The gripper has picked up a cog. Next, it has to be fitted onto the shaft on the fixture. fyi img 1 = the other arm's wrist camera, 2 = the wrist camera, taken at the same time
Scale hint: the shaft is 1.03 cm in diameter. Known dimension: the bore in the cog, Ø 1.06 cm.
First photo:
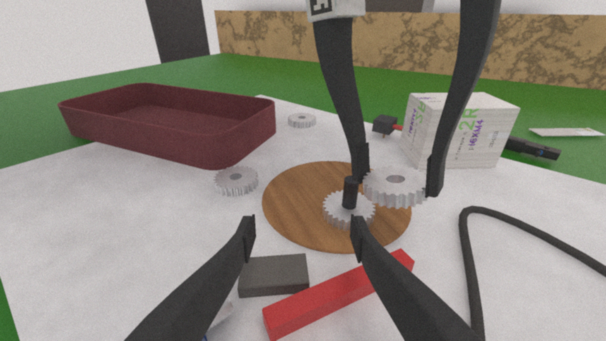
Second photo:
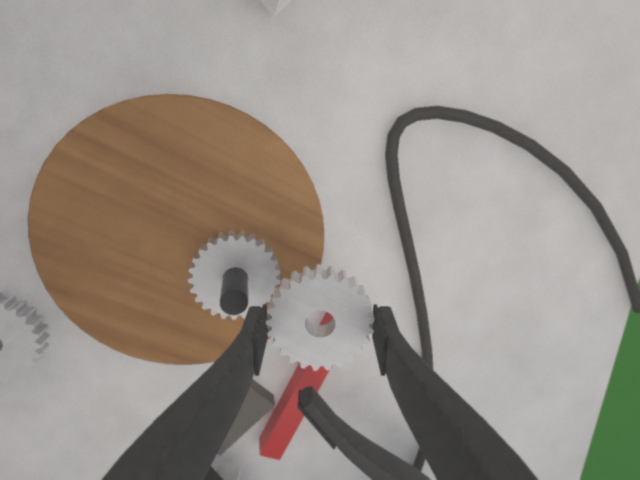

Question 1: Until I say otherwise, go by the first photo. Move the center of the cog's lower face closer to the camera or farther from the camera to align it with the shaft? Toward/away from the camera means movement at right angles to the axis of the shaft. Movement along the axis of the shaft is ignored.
Farther

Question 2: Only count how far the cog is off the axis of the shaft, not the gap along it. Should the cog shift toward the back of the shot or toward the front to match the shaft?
Toward the back

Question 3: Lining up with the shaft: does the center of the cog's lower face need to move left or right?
Left
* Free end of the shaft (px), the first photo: (351, 179)
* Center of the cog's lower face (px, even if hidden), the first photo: (395, 191)
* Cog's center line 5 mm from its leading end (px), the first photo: (395, 184)
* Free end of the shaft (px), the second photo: (234, 302)
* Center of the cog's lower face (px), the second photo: (320, 312)
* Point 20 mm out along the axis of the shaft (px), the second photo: (232, 330)
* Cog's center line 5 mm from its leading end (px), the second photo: (320, 319)
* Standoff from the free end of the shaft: 5.8 mm
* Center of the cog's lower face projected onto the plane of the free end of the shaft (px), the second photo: (317, 305)
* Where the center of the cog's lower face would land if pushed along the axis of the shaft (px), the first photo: (393, 199)

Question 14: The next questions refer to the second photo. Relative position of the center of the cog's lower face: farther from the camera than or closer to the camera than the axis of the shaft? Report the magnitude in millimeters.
Farther, 7.4 mm

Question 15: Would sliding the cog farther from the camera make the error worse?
Yes

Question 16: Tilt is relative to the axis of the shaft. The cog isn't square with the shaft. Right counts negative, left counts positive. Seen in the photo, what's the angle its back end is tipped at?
10°

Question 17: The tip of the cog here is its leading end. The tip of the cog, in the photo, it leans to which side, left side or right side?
right
